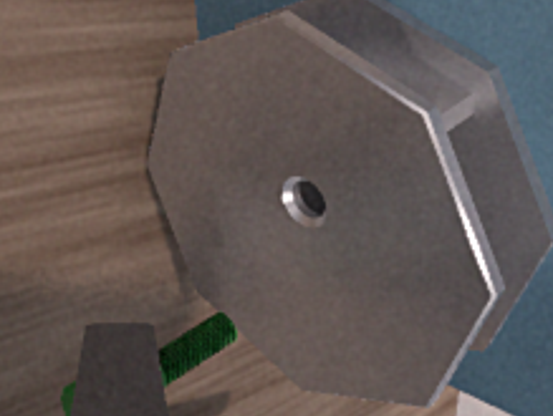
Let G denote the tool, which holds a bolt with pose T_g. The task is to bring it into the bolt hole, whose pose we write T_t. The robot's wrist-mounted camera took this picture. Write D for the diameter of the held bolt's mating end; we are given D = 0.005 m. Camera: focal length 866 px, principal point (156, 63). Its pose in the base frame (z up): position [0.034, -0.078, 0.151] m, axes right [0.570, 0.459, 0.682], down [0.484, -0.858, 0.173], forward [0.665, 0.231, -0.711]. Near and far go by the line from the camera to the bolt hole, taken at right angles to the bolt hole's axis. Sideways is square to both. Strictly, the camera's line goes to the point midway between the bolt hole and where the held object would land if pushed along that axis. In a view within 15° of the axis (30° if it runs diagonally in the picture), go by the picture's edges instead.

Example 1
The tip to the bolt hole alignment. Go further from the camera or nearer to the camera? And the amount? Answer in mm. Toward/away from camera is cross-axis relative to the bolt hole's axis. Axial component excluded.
nearer, 17.0 mm
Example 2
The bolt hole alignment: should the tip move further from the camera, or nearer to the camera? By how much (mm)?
nearer, 17.0 mm
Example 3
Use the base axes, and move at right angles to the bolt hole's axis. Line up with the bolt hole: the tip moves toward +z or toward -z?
+z
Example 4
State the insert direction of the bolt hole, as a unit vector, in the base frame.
[0.67, 0.74, 0.00]
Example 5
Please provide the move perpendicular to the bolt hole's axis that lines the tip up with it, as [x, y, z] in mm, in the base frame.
[-13.0, 11.9, 6.5]
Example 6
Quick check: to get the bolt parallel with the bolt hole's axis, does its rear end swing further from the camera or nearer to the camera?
nearer
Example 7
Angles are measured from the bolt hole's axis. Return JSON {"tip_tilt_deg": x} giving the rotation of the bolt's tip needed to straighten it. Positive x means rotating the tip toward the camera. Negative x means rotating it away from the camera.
{"tip_tilt_deg": -6.8}
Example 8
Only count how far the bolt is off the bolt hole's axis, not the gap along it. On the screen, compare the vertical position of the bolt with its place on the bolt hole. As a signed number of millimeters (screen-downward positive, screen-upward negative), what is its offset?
+8.1 mm
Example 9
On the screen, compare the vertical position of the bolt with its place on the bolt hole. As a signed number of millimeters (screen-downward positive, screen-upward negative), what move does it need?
-8.1 mm
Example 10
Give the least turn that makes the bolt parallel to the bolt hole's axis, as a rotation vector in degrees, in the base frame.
[-5, 5, -3]
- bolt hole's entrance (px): (304, 202)
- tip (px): (227, 326)
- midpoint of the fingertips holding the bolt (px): (119, 371)
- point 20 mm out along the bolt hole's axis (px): (208, 265)
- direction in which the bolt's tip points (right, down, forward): [0.79, -0.33, 0.51]
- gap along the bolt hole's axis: 11.5 mm
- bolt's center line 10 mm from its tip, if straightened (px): (179, 361)
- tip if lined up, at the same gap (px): (251, 236)
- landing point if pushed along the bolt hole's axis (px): (276, 289)
